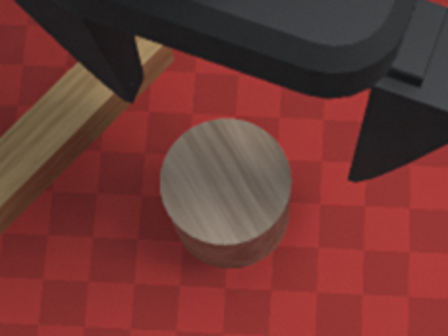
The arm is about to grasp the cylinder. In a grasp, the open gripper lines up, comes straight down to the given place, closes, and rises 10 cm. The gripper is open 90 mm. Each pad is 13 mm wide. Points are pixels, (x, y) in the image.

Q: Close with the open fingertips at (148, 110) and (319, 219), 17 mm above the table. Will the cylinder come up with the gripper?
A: Yes
